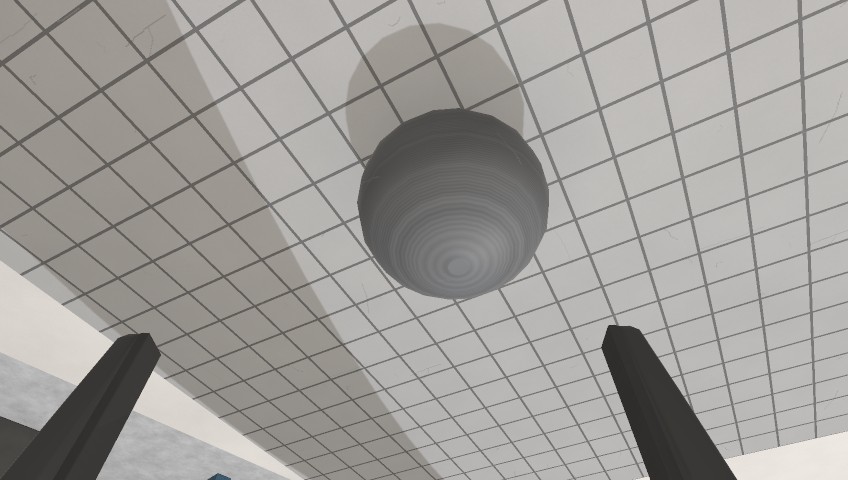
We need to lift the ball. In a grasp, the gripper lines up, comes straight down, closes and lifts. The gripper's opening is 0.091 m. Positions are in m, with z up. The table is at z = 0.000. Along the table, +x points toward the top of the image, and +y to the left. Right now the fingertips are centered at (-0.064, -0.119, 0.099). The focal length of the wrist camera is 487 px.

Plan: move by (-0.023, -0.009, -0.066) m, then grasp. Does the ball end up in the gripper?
Yes.

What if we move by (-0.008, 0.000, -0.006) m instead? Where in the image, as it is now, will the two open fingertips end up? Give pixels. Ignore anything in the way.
(180, 347) and (587, 341)

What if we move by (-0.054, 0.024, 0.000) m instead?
(134, 474) and (468, 469)

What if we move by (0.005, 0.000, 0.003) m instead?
(142, 338) and (613, 331)

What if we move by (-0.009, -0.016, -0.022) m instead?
(271, 297) and (634, 291)

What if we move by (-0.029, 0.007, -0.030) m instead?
(209, 328) and (526, 322)

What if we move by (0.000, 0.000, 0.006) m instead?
(143, 366) and (612, 359)
